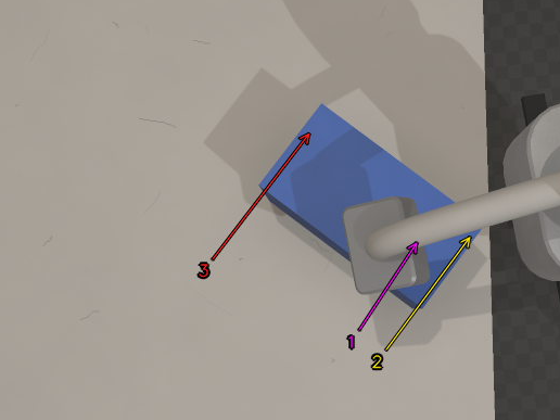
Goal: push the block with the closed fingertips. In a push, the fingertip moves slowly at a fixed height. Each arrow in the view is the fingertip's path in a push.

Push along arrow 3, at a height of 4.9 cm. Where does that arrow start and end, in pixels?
From [212, 259] to [308, 134]

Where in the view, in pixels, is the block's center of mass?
[369, 212]

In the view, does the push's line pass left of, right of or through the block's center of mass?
Left of it

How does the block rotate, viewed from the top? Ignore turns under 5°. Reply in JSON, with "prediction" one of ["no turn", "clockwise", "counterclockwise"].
{"prediction": "clockwise"}
